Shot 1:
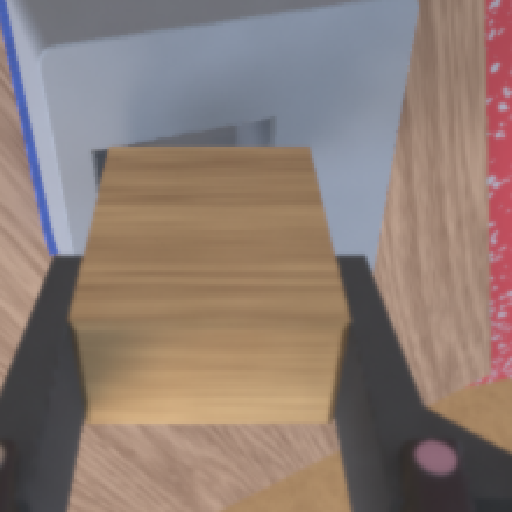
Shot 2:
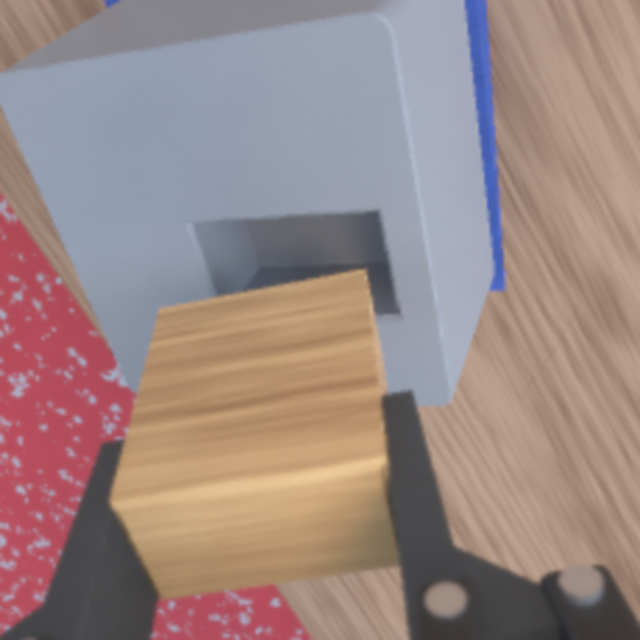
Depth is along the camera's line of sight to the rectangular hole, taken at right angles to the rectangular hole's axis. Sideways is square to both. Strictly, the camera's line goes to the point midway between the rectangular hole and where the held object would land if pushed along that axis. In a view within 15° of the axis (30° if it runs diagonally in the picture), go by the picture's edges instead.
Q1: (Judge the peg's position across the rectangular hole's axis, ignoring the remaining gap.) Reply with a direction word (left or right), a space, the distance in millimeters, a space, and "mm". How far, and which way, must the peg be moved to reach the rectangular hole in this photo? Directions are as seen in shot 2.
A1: left 3.9 mm
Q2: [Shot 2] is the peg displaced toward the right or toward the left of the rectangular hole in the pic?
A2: toward the right
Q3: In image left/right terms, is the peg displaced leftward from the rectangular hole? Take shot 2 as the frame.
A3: No
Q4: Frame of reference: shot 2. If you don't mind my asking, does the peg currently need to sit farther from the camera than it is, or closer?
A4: closer
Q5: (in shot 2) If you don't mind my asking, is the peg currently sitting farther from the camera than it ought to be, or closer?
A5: farther
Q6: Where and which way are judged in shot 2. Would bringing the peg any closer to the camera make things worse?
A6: No
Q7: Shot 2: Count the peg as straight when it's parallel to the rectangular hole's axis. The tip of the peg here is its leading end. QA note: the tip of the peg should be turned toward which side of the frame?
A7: Right
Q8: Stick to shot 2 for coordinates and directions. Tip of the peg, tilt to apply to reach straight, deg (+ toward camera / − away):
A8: 13°
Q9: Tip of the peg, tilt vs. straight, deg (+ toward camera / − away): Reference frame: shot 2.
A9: -13°
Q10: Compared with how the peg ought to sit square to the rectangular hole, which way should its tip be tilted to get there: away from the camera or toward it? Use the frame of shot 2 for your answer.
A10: Toward it
